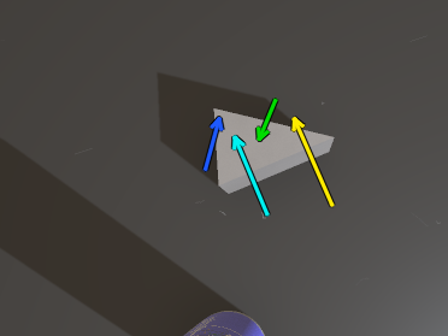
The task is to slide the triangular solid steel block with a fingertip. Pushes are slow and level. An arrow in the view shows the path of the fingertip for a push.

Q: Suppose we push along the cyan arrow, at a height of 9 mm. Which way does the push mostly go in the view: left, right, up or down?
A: up

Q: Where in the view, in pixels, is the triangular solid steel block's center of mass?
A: [258, 150]

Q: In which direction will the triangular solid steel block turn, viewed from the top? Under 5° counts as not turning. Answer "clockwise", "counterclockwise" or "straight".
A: clockwise
